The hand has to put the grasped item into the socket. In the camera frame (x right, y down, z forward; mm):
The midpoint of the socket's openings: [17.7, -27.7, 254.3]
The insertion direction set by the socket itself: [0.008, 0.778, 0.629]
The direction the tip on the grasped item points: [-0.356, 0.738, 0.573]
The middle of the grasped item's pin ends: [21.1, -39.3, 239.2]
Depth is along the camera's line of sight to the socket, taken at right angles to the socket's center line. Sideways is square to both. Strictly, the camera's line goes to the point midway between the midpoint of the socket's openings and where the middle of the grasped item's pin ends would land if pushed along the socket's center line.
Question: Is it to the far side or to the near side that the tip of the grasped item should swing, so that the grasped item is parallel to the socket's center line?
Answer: far side

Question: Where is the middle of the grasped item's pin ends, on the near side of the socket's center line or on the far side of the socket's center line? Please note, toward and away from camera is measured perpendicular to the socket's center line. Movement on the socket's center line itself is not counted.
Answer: near side

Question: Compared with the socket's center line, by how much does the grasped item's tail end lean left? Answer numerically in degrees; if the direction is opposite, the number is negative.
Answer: -21

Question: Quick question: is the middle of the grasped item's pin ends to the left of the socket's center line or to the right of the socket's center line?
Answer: right
